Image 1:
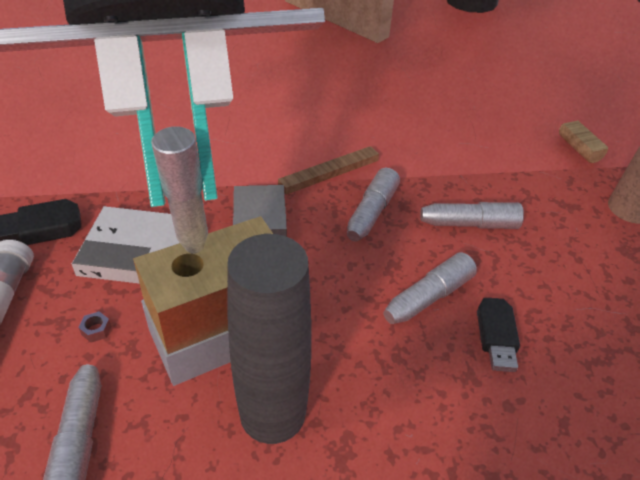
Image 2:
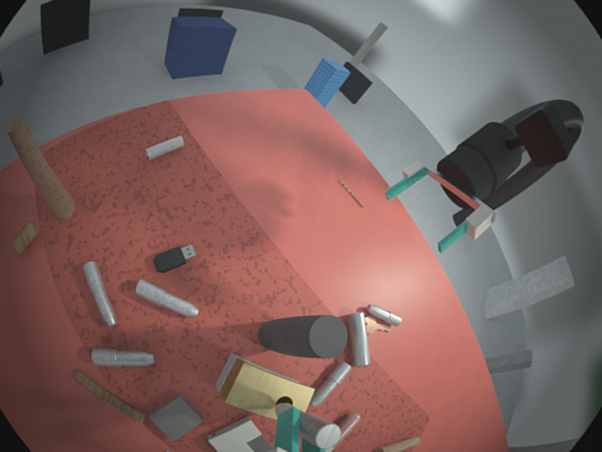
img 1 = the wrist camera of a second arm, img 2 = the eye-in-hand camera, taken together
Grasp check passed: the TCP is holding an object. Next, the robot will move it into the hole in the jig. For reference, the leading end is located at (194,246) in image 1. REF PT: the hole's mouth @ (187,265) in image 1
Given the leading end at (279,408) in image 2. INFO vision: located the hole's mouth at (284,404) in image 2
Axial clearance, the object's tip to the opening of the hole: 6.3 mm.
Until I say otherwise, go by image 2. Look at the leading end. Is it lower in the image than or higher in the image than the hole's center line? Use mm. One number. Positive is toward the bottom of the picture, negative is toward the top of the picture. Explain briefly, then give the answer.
Leading end at (279,408), hole at (284,404)
Gap along the axis ≈ 6.3 mm
Pushed straight in, it lands at (276,406)
Its miss has a component of 1.0 px toward the bottom of the picture
Scale that way ≈ 1.12 px/mm
Offset = 1.0 / 1.12 = 0.9 mm
Answer: 0.9
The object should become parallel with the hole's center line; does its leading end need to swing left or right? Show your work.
Leading end at (279,408)
50 mm back along its center line: (317,431)
If it were straight, that would be at (314,432)
The difference has a component of 3.7 px right
At about 1.65 px/mm, that's 3.7 / 1.65 = 2.2 mm
Its back end leans asin(2.2 / 50) = 3° that way, so its leading end points left
Answer: Right
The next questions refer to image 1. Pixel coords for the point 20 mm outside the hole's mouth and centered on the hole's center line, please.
(182,233)
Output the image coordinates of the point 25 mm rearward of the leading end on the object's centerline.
(186,206)
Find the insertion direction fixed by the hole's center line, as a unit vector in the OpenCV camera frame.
[-0.04, 0.71, 0.71]
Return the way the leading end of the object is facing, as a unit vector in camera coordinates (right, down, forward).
[-0.02, 0.68, 0.74]
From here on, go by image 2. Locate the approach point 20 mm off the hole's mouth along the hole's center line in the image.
(295,411)
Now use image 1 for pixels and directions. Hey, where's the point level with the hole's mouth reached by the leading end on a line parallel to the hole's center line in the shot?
(196,256)
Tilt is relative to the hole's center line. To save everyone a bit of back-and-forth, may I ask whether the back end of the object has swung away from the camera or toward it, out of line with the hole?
Toward
